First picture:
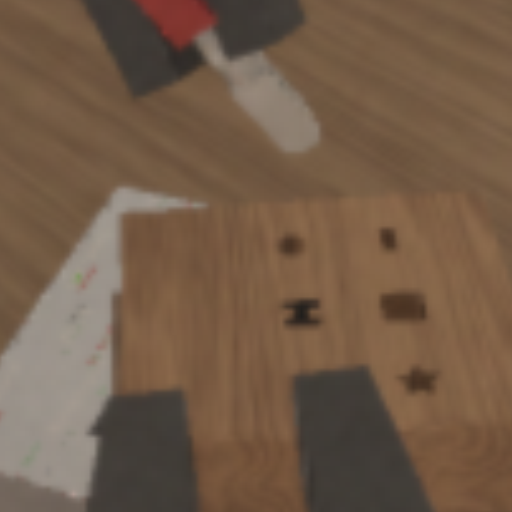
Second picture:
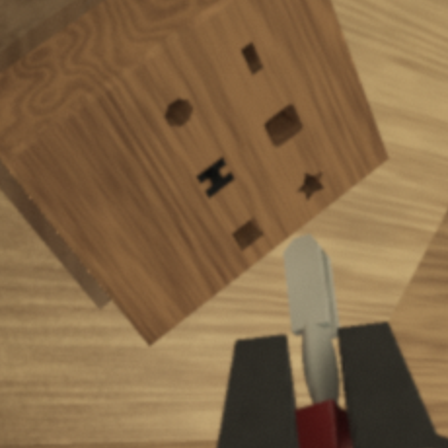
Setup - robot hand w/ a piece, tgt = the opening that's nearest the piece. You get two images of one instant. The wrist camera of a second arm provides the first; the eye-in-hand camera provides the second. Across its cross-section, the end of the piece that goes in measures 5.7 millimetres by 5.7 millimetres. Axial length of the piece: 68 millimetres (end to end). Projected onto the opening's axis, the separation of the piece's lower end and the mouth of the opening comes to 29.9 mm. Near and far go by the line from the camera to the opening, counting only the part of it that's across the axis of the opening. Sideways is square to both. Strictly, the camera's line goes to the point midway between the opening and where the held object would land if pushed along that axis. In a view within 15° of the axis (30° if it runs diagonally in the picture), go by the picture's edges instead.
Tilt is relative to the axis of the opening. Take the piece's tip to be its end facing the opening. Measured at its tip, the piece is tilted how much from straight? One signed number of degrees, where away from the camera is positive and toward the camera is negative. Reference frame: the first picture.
+13.8°
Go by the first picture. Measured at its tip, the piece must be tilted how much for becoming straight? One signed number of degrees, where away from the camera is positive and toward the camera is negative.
-13.8°
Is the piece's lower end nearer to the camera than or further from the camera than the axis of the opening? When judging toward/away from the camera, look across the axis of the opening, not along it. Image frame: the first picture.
Further
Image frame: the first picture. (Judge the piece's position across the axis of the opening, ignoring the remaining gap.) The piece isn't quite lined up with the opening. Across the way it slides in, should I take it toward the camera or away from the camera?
toward
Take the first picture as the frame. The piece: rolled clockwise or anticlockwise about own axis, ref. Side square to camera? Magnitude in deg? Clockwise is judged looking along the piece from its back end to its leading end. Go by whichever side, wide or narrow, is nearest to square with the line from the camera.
Can't tell exactly from this view: somewhere between 29.0° clockwise and 18.0° anticlockwise. A closer look or another angle would help.
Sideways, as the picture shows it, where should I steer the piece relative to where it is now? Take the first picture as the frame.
Further left
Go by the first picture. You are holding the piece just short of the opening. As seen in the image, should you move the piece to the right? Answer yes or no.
No
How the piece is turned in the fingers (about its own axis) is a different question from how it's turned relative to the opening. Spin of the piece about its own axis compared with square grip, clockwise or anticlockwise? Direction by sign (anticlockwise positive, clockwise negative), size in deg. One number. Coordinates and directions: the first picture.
+19.9
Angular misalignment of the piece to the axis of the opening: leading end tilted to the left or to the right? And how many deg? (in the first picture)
30.8° right
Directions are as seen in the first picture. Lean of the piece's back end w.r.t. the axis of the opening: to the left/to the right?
Left
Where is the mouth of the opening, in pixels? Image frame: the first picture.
(301, 313)
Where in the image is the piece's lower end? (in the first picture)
(307, 140)
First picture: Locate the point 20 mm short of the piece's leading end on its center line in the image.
(232, 59)
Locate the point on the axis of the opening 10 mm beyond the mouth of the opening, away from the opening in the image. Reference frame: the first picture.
(301, 264)
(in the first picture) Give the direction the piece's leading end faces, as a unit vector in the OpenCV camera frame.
[0.53, 0.47, 0.70]
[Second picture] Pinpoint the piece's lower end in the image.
(305, 240)
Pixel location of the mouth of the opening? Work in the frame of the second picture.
(215, 177)
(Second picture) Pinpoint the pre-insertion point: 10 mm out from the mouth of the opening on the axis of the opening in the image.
(244, 203)
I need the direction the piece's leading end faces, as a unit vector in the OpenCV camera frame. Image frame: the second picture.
[-0.11, -0.85, 0.51]
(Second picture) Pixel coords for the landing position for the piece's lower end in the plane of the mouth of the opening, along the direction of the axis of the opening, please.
(212, 157)
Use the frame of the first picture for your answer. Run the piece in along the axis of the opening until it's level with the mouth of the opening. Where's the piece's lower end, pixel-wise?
(306, 294)
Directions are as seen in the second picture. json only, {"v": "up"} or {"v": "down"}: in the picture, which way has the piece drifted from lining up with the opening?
{"v": "up"}
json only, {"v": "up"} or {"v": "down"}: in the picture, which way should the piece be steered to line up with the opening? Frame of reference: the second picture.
{"v": "down"}
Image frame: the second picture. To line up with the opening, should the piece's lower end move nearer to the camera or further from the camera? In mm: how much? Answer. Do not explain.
3.7 mm further
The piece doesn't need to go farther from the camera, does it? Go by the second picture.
Yes, it does.
